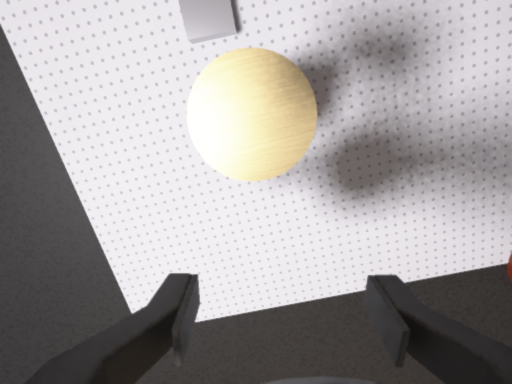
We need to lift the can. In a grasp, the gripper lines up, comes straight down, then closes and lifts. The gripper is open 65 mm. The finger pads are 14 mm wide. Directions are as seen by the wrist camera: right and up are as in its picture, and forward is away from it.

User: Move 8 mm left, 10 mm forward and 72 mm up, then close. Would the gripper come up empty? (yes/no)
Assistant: no

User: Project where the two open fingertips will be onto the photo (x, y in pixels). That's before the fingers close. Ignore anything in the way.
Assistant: (185, 113) and (336, 114)

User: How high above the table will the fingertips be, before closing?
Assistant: 128 mm

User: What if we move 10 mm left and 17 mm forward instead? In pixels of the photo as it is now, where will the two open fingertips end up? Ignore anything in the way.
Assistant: (185, 276) and (329, 277)

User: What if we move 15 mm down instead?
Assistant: (199, 325) and (364, 326)
